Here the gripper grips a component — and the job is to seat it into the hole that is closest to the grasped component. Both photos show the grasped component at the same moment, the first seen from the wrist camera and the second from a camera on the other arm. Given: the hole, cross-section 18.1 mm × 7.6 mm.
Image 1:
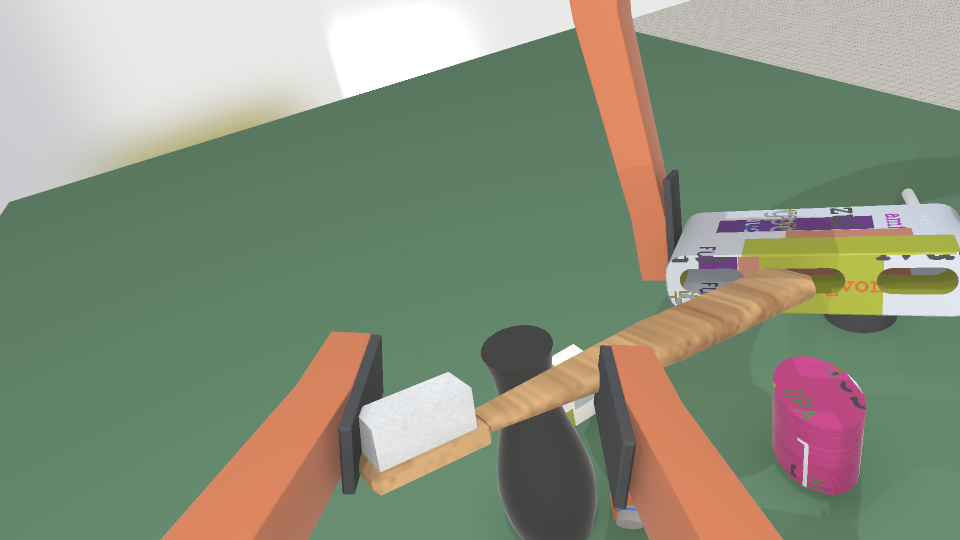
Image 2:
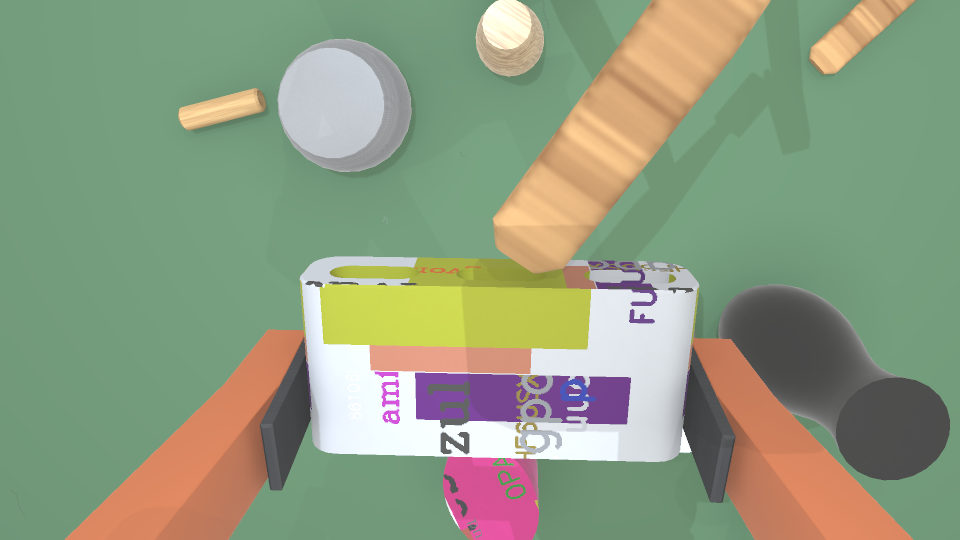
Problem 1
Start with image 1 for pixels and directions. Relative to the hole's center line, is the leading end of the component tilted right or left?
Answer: right
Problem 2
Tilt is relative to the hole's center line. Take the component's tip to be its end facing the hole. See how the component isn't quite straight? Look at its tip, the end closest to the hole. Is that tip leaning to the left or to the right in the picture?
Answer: Right
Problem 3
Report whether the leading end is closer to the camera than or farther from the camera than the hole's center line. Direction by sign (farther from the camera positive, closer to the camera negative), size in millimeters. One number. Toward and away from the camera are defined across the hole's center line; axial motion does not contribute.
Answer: -2.4
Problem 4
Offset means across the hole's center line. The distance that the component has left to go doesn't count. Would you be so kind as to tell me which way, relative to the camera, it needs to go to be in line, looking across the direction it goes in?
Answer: Away from the camera
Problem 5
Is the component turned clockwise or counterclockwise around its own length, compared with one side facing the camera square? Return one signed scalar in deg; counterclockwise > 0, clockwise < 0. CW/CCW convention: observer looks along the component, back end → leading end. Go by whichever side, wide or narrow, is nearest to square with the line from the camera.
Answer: -35
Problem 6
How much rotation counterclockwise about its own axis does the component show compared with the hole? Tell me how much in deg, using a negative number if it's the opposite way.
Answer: -1
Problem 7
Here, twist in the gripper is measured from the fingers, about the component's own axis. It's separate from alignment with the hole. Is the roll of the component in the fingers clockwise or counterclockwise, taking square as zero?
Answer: counterclockwise
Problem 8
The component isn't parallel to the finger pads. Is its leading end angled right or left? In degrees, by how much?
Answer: right, 55°
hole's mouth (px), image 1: x=808, y=280
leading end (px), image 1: x=796, y=278
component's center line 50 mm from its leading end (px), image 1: x=663, y=338
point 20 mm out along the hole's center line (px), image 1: x=807, y=314
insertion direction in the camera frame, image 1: [0.40, -0.41, 0.82]
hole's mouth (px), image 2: x=501, y=274
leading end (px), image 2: x=516, y=258
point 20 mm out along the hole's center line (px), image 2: x=503, y=175
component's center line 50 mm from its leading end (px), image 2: x=688, y=34
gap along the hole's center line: 4.2 mm
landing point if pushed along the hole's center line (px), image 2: x=516, y=278
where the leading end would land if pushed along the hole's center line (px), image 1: x=796, y=272
